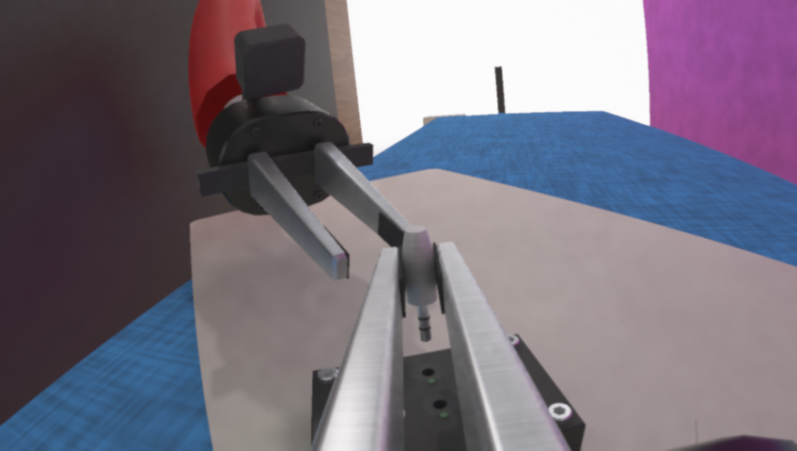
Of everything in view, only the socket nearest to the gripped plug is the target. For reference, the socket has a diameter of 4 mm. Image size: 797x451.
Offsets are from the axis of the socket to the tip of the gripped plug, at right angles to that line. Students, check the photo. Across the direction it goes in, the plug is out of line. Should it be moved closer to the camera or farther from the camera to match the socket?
Closer
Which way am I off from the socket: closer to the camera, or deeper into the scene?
Deeper into the scene.
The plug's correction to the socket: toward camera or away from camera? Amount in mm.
Toward camera, 2.0 mm.
